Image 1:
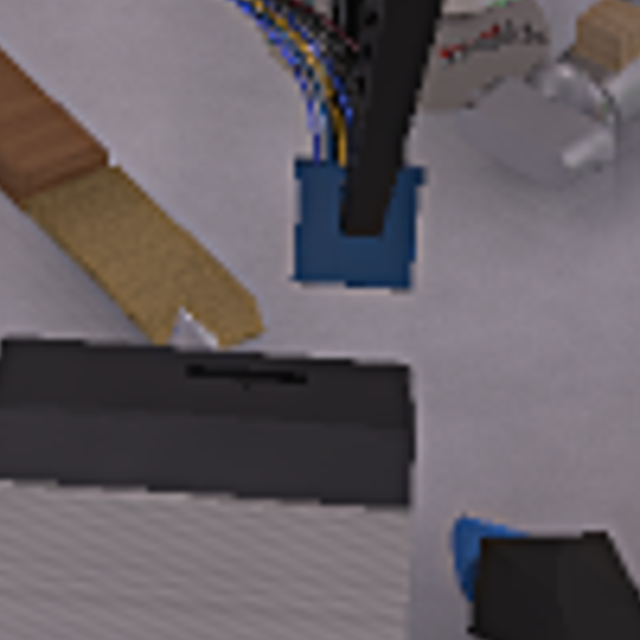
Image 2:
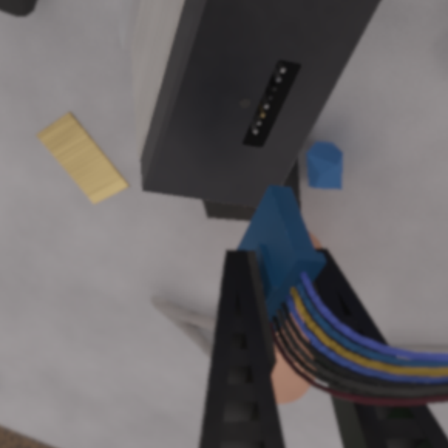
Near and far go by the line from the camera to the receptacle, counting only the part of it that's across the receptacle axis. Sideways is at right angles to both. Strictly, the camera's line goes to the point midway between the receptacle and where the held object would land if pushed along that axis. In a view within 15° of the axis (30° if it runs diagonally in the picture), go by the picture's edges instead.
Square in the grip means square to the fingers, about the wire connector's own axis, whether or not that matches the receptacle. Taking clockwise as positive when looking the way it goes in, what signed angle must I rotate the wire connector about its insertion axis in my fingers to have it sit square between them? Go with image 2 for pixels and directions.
-13.2°
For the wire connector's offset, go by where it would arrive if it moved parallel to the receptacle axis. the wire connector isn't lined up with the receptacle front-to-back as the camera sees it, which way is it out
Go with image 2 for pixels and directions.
back, away from the camera
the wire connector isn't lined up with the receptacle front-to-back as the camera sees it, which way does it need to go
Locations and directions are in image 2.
forward, toward the camera
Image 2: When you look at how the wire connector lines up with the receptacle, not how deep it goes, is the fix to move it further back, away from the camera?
No
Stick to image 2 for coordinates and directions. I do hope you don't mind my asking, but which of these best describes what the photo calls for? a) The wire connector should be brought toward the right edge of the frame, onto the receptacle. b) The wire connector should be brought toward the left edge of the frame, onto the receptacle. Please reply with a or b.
a
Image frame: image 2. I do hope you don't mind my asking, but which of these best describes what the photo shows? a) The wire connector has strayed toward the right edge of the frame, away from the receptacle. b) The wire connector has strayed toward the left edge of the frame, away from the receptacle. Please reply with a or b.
b
